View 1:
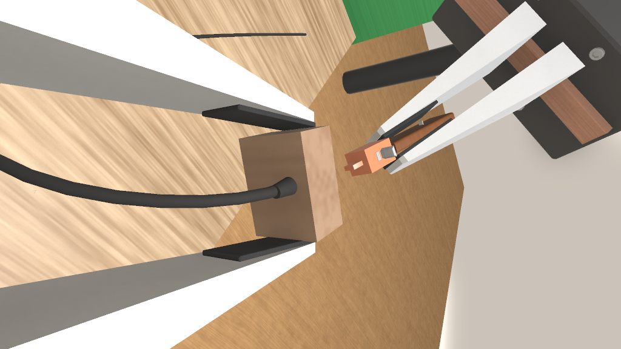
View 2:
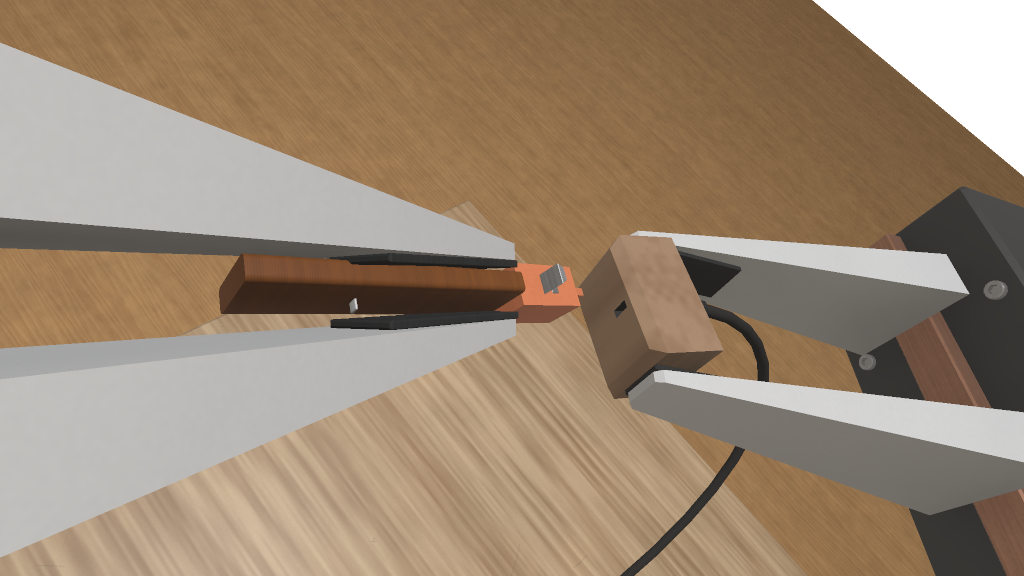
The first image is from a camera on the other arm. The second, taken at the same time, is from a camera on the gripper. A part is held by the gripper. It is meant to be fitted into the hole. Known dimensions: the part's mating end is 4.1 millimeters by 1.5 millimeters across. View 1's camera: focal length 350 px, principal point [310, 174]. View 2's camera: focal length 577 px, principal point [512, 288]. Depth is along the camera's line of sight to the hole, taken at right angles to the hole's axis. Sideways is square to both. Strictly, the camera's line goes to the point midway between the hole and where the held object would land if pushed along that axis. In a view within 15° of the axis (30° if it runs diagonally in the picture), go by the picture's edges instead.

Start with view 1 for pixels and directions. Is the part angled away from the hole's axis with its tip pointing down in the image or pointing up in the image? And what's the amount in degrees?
down, 2°
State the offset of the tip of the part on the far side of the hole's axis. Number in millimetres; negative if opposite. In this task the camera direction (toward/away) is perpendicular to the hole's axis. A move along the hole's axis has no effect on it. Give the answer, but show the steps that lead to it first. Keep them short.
View 1: tip at [349, 168], hole at [321, 172]
View 2: tip at [575, 295], hole at [620, 309]
Let g be the gap along the axis, d the offset away from view 1's camera, and s the offset downward in view 1
s ≈ 2.3 mm
In view 1 it looks 8.4 mm out along the axis: 0.56 g - 0.83 d + 0.02 s = 8.4
In view 2 it looks 8.5 mm out along the axis: 0.82 g + 0.56 d + 0.12 s = 8.5
Solving: g = 11.6 mm, d = -2.3 mm
Final answer: -2.3
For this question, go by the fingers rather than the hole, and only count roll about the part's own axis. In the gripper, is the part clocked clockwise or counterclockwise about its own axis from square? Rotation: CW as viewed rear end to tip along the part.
counterclockwise
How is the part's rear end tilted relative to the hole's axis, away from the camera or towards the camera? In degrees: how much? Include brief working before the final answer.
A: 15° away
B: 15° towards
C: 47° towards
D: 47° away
Tip at [349, 168]
50 mm back along its center line: [427, 127]
If it were straight, that would be at [401, 143]
The difference has a component of 31.2 px towards the camera
At about 2.37 px/mm, that's 31.2 / 2.37 = 13.2 mm
Its rear end leans asin(13.2 / 50) = 15° that way, so its tip points away from the camera
Final answer: B
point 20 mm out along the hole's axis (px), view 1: [352, 159]
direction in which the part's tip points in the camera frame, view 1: [-0.70, 0.34, -0.62]
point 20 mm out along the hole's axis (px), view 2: [533, 310]
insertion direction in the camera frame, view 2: [0.91, 0.01, 0.42]
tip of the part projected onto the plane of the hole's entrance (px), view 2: [624, 295]
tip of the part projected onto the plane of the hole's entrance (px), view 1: [330, 176]
